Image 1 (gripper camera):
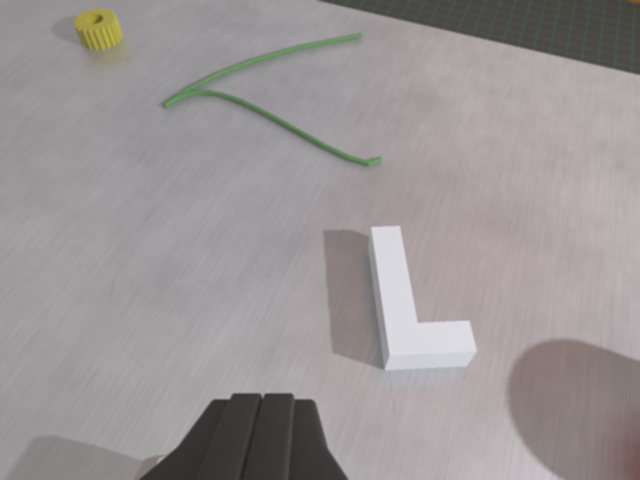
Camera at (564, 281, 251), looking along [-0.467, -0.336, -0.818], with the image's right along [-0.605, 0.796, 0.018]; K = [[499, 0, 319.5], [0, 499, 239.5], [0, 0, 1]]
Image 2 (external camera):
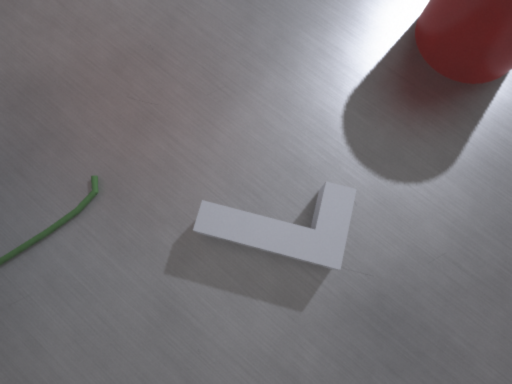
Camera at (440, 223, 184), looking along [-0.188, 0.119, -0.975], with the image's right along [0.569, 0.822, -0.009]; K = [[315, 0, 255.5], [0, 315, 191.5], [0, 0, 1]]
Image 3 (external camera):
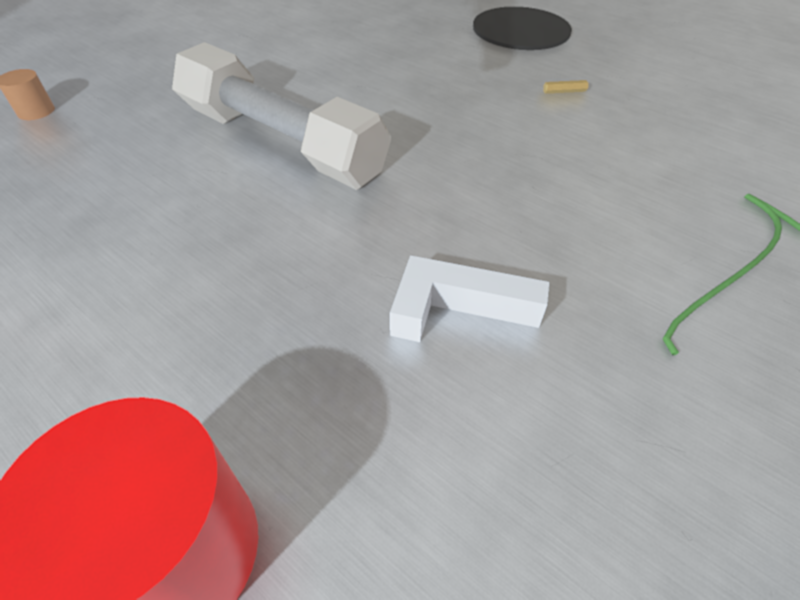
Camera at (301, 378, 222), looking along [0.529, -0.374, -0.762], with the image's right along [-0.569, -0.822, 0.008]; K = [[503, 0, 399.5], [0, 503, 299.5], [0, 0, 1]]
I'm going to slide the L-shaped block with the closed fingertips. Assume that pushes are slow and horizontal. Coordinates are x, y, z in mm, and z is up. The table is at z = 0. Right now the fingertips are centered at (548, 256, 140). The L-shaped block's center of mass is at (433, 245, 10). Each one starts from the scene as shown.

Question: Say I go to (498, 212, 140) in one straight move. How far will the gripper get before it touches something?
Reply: All the way

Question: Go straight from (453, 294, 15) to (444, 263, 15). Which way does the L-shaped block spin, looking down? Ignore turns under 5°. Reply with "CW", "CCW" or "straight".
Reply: straight

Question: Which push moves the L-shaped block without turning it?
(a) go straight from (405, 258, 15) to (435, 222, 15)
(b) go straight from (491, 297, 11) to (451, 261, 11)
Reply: (b)
